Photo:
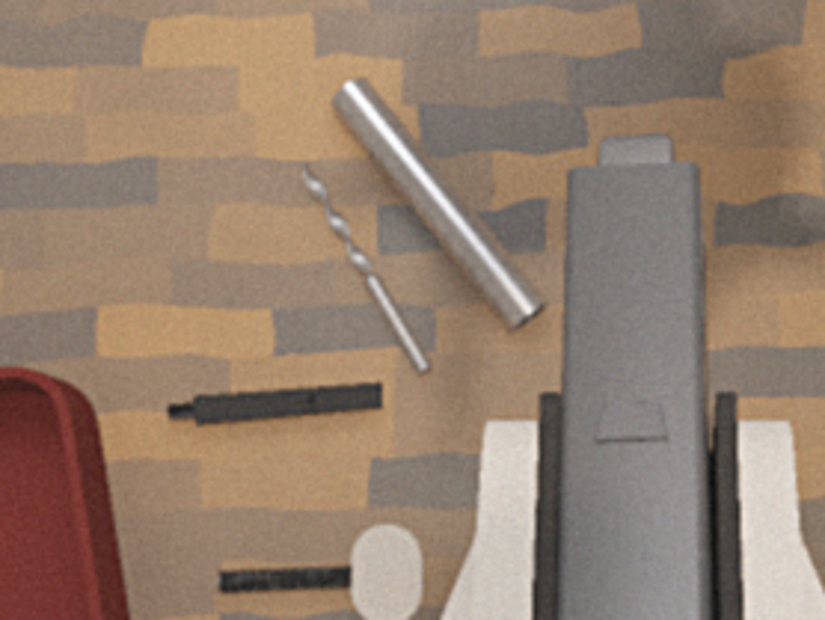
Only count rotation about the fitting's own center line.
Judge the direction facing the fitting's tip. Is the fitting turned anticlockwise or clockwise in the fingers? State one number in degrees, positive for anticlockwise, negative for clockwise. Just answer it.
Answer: -4
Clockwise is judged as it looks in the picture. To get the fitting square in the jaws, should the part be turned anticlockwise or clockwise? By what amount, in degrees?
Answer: Clockwise, 4 deg
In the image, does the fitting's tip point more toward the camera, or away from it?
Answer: Away
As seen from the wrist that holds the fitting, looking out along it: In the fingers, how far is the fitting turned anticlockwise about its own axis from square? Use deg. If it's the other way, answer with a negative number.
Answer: 4
